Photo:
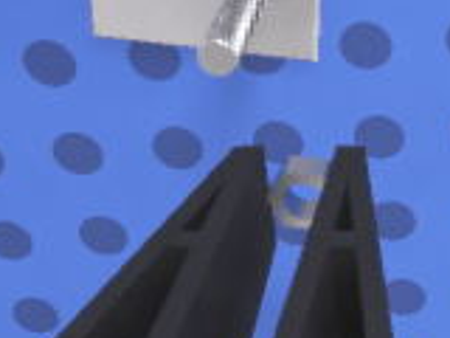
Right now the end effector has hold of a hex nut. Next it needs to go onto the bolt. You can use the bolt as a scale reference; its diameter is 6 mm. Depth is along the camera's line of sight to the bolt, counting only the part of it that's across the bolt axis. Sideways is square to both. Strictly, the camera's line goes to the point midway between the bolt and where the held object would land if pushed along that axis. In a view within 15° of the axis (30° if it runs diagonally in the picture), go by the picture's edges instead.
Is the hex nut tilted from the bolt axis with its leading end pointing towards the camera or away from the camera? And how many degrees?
towards, 0.2°
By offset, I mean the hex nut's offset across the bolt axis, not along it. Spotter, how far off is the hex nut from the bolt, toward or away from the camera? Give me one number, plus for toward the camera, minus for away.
-14.2 mm
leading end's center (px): [309, 182]
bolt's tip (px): [217, 59]
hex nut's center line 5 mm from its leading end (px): [303, 201]
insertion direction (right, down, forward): [0.00, -0.52, 0.85]
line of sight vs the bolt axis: 30.5°
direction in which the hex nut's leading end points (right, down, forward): [0.00, -0.53, 0.85]
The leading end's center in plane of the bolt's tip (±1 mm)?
yes
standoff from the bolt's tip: 0.6 mm
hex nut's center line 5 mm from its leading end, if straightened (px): [303, 201]
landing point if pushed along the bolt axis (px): [309, 180]
